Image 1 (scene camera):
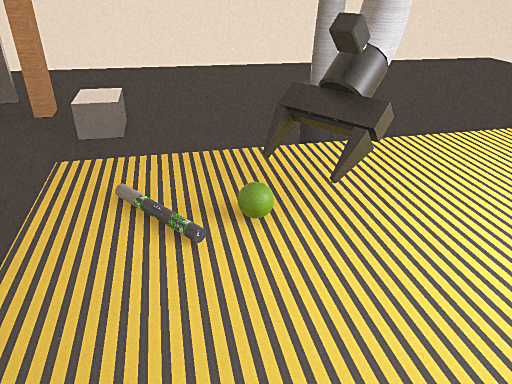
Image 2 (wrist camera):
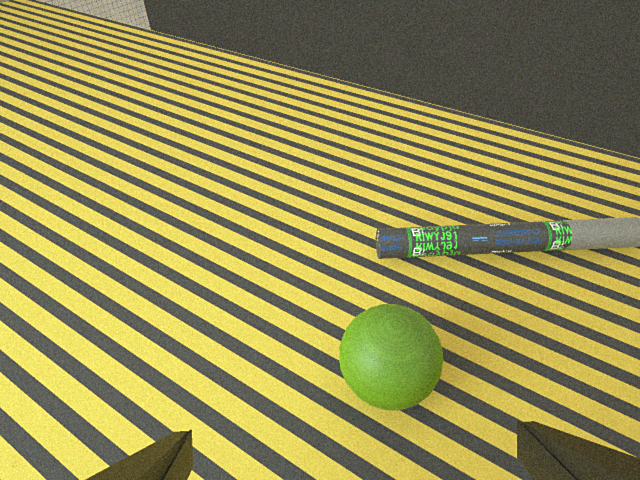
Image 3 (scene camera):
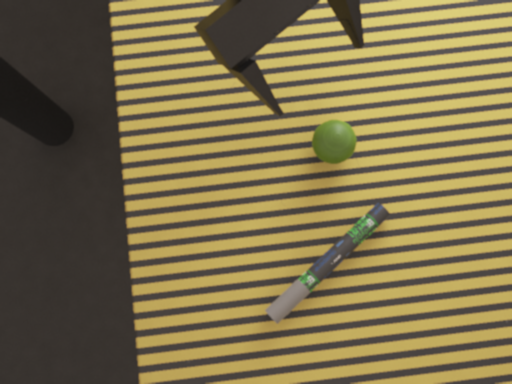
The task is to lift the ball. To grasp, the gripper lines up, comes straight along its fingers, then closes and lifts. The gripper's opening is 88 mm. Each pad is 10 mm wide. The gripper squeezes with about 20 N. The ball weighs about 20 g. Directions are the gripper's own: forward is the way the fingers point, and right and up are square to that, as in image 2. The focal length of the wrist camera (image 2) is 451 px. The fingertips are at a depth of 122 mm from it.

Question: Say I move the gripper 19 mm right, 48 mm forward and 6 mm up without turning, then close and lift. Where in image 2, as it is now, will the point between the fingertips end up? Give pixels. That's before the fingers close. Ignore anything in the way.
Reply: (392, 361)

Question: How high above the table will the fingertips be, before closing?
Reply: 23 mm

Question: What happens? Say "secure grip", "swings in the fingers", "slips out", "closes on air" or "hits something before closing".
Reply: secure grip

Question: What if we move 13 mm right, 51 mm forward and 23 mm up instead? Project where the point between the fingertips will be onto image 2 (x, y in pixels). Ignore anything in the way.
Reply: (376, 316)

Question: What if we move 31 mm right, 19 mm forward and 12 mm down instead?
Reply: (449, 447)

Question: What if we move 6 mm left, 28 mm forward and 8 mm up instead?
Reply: (329, 378)

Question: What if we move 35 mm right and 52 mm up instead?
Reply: (482, 250)
